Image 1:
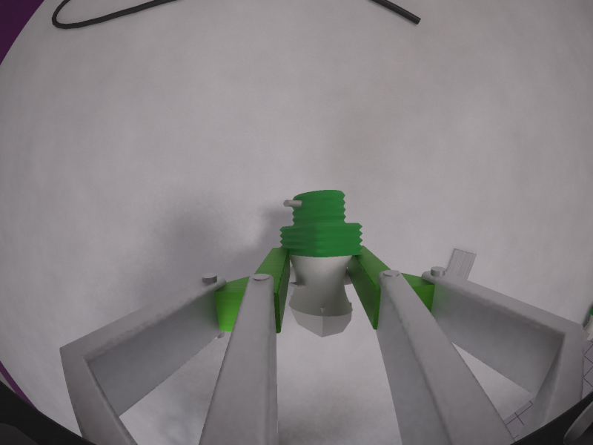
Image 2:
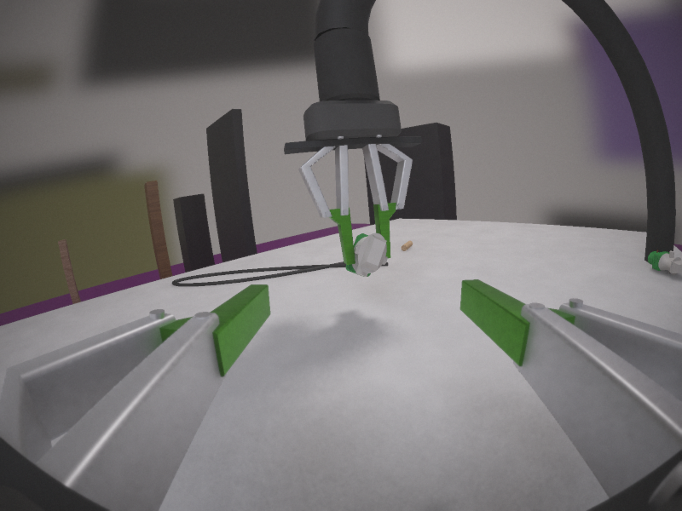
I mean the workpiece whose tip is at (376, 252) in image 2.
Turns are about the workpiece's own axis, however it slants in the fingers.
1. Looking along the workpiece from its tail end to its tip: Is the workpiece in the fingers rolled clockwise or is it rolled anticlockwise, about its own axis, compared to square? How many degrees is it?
29° anticlockwise
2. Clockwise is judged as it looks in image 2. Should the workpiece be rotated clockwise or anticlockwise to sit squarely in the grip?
anticlockwise
